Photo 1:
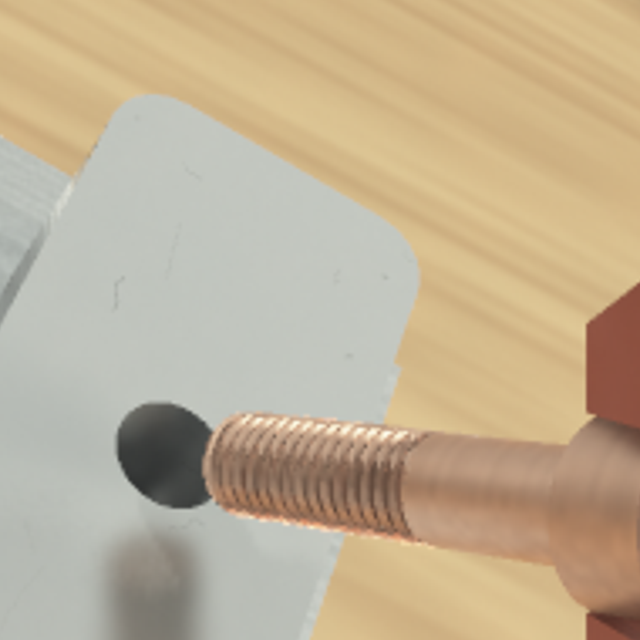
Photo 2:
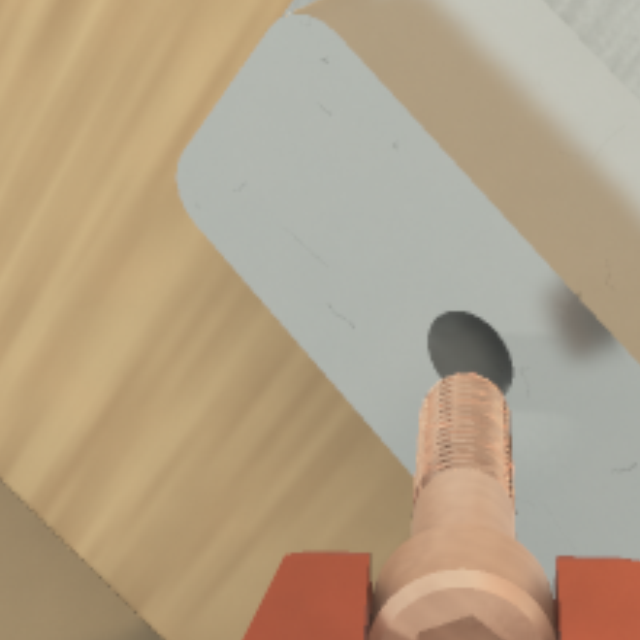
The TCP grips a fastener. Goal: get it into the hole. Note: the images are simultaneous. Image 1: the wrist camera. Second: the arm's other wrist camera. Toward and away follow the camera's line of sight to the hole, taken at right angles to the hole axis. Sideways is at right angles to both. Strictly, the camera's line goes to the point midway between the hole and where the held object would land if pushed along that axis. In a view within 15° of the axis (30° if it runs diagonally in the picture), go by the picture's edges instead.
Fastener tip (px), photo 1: (240, 462)
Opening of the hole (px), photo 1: (170, 454)
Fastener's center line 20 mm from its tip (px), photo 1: (440, 489)
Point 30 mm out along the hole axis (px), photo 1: (342, 256)
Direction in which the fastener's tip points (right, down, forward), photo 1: [-0.64, 0.00, 0.77]
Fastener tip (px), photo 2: (465, 414)
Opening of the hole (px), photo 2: (469, 357)
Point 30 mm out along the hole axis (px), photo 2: (266, 532)
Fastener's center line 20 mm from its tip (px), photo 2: (463, 517)
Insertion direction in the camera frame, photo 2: [0.55, -0.30, 0.78]
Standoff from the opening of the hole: 9 mm
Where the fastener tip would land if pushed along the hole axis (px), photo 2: (515, 367)
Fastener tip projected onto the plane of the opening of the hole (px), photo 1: (194, 511)
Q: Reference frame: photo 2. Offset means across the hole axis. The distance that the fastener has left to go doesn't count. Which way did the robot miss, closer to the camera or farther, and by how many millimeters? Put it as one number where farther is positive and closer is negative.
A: -4 mm
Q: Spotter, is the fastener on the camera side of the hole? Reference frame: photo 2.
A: Yes
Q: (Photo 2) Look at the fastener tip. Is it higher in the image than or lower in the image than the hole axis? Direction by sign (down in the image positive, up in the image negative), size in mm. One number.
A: 4
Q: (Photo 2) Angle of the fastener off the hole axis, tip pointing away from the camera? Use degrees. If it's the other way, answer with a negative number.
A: 31
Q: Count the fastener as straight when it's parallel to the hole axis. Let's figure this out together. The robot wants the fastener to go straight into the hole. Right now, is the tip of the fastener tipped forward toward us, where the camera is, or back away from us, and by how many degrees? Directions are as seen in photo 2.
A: Back away from us, 31 degrees.
